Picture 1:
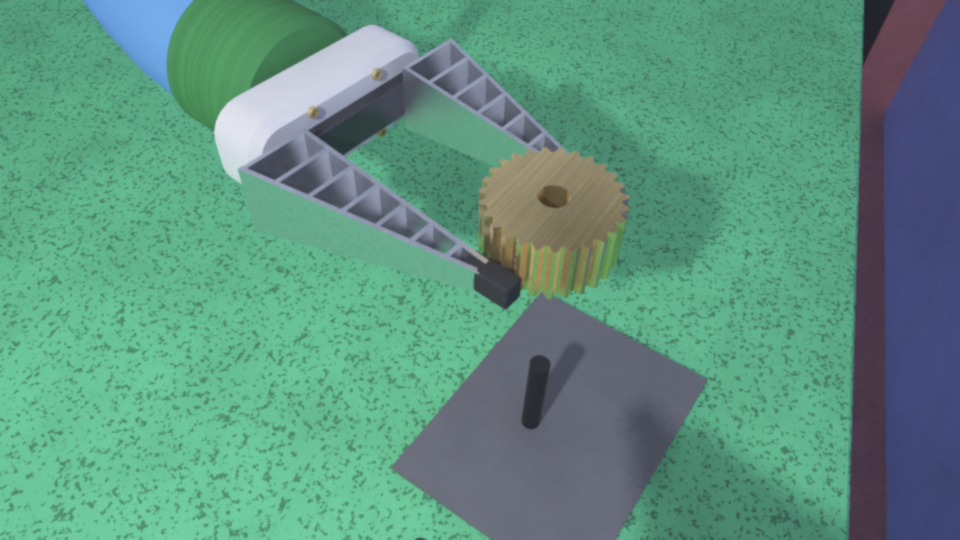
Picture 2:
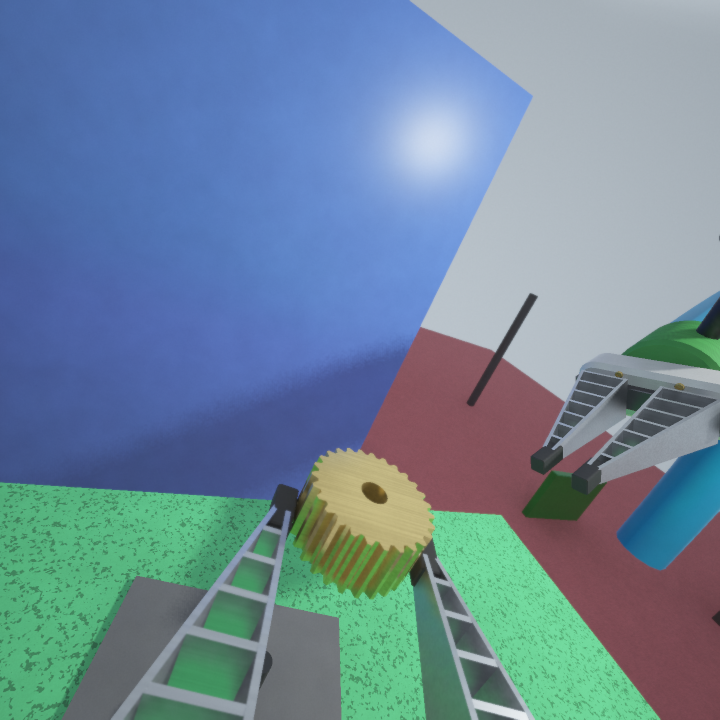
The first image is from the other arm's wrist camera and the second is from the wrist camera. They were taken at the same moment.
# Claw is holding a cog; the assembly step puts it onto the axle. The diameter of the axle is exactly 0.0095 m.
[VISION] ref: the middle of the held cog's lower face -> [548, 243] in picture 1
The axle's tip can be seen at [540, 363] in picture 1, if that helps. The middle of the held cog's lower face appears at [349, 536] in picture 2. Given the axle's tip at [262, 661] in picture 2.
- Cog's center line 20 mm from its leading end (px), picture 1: [553, 203]
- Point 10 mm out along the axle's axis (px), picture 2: [269, 648]
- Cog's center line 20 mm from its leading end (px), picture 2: [371, 498]
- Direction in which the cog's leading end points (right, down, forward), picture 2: [-0.40, 0.86, 0.33]
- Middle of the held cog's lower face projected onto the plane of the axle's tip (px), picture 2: [281, 665]
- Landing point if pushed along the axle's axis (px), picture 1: [528, 377]

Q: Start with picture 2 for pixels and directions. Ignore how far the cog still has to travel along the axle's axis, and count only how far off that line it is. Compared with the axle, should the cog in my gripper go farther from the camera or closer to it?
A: It should go closer to the camera.

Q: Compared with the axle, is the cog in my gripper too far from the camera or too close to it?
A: It's too far from the camera.

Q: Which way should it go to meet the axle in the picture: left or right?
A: Left

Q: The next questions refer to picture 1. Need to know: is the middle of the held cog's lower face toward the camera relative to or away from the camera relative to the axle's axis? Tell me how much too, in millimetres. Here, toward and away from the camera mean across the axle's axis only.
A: Toward, 8.0 mm
